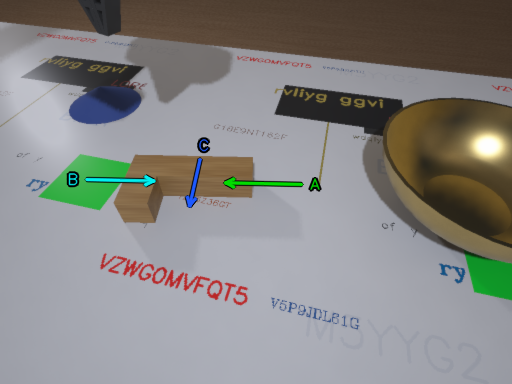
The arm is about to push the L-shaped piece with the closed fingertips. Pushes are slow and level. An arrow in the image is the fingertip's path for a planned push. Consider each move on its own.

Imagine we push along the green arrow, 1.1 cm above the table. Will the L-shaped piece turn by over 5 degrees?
No

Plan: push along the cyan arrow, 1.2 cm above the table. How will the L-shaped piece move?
It slides along with almost no turn.
